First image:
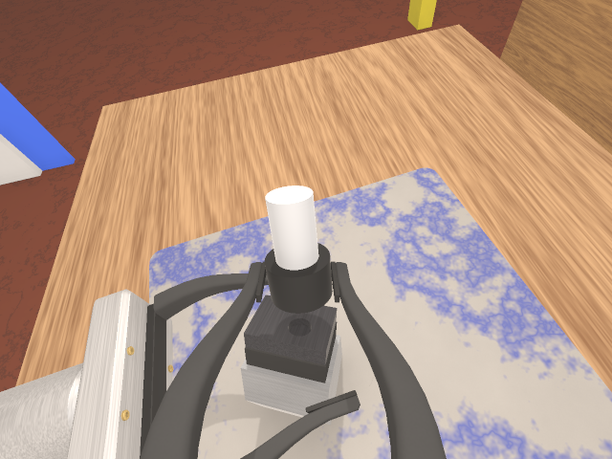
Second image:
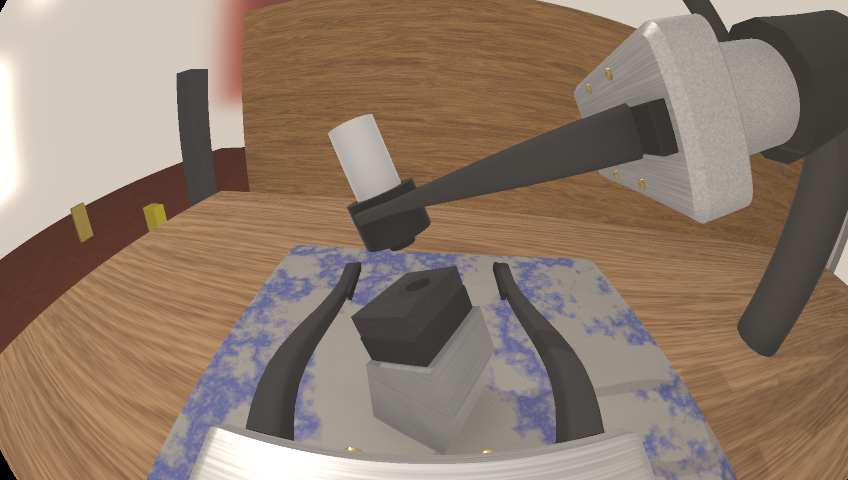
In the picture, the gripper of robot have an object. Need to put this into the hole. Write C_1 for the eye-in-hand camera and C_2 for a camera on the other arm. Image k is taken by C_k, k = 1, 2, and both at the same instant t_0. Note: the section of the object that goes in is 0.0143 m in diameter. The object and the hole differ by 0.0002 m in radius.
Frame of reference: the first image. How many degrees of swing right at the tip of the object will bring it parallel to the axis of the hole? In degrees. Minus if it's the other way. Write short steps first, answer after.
Tip at (302, 299)
50 mm back along its center line: (292, 223)
If it were straight, that would be at (302, 222)
The difference has a component of 9.5 px left
At about 1.97 px/mm, that's 9.5 / 1.97 = 4.8 mm
Its tail end leans asin(4.8 / 50) = 6° that way, so its tip points right
Answer: -6
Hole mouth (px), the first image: (299, 327)
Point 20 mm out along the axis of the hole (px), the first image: (299, 302)
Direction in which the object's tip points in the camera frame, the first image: [0.10, 0.88, 0.47]
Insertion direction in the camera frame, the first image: [0.00, 0.88, 0.48]
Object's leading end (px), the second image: (403, 244)
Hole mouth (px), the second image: (418, 284)
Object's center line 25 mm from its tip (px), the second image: (383, 200)
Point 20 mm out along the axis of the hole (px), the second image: (403, 250)
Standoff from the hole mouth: 22.4 mm
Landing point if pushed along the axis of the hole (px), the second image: (418, 283)
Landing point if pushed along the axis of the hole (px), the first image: (302, 326)
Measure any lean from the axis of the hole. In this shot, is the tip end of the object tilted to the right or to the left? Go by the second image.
It's tilted to the right.
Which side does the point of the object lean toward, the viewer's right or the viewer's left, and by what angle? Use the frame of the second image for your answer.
The viewer's right, 3°
